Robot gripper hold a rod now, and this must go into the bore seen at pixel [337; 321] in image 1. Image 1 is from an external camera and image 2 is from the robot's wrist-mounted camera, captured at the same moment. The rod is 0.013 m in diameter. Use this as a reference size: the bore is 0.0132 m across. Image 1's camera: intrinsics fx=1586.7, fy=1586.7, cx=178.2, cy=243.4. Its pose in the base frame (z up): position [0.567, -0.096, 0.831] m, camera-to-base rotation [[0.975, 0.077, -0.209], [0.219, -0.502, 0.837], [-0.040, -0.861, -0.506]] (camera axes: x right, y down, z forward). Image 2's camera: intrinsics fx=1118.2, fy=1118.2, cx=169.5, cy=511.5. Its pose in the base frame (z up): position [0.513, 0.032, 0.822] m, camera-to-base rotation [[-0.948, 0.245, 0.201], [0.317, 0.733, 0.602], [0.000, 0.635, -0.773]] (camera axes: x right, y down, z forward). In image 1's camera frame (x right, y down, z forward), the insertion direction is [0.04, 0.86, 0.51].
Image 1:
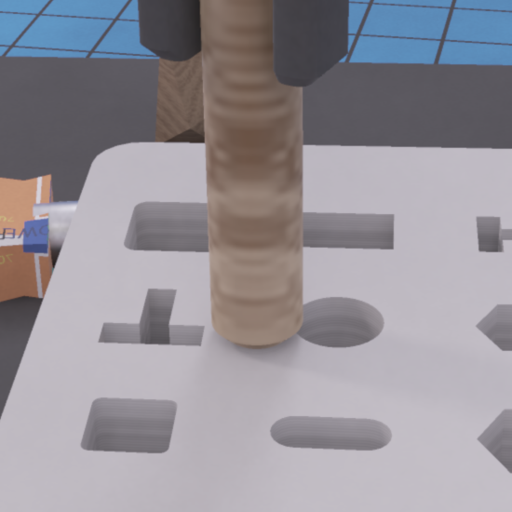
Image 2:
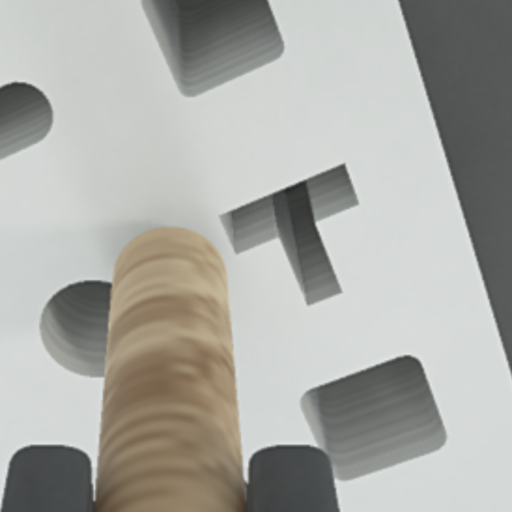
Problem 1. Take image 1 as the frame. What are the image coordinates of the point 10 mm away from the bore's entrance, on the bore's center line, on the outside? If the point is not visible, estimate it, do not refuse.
[338, 261]

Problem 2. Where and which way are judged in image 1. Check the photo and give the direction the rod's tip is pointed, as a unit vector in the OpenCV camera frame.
[0.04, 0.86, 0.51]

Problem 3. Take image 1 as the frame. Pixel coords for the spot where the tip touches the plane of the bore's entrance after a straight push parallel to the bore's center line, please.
[257, 332]

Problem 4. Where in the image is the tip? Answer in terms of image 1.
[257, 331]

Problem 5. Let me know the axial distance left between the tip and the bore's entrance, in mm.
0.1

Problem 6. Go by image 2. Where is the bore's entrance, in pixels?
[95, 330]

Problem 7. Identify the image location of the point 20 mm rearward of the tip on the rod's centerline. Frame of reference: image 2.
[170, 365]

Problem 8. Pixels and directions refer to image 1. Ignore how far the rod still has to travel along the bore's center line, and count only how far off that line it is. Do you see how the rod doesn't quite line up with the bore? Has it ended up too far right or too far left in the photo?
It's ended up too far left.

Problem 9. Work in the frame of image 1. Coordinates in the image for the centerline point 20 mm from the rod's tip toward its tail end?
[255, 208]

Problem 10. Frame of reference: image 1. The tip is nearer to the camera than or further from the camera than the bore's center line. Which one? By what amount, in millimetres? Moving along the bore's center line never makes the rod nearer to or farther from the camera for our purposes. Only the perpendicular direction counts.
2.7 mm nearer

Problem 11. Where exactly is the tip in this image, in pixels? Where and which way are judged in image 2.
[170, 271]

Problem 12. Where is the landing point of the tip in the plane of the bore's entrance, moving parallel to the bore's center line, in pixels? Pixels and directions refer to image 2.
[170, 271]

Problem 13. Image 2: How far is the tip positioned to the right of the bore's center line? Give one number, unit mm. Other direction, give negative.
8.3
